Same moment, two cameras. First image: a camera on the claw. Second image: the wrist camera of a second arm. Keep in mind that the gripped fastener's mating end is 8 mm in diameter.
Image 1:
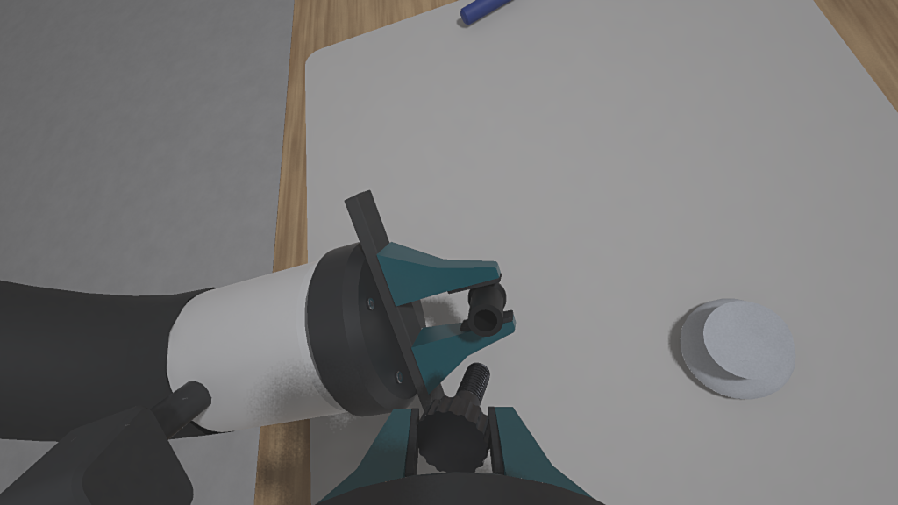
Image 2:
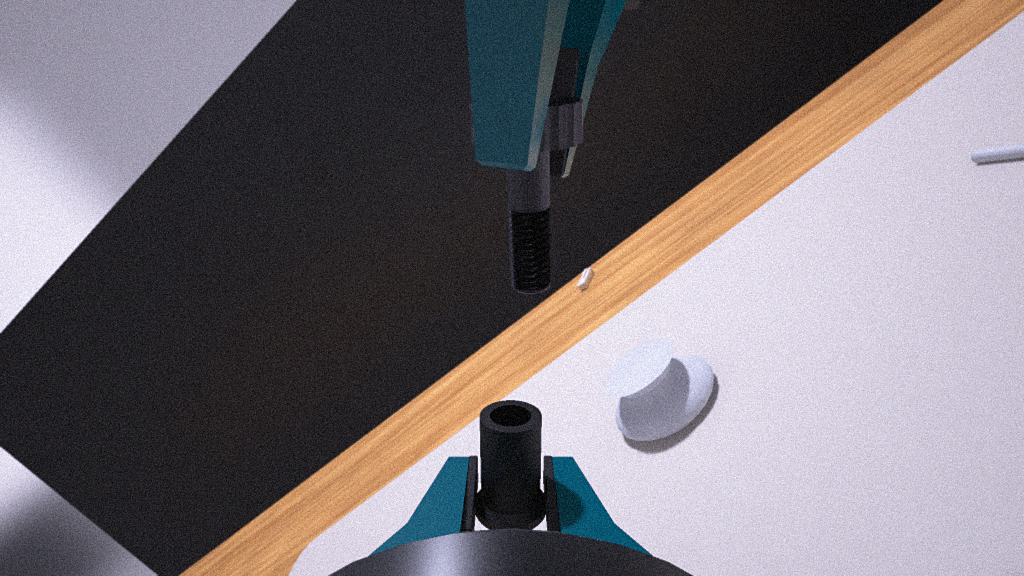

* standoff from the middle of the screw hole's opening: 30.1 mm

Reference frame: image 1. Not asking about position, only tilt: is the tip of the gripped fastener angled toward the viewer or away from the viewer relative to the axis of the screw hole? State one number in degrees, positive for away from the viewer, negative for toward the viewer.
-1.0
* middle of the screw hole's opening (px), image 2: (510, 415)
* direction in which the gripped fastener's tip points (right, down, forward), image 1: [0.27, -0.28, 0.92]
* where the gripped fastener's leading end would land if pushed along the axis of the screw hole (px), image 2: (529, 421)

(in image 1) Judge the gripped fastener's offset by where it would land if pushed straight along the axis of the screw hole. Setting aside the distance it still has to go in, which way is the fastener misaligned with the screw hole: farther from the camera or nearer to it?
Farther

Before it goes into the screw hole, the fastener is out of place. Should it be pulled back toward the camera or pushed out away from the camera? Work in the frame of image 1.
Pulled back
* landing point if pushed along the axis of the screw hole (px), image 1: (482, 331)
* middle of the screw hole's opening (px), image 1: (485, 320)

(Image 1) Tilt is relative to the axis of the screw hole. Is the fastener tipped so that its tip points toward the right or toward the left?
Its tip points toward the right.

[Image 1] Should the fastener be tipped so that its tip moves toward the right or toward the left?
Its tip should move toward the left.
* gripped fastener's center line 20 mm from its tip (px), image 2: (528, 184)
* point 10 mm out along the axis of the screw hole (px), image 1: (484, 332)
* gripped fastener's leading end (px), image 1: (478, 372)
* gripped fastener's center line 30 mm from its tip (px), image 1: (454, 433)
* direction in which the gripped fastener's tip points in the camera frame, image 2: [0.04, 0.90, 0.43]
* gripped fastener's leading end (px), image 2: (530, 285)
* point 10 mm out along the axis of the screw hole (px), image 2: (510, 373)

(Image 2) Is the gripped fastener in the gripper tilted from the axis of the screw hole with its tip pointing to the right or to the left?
right
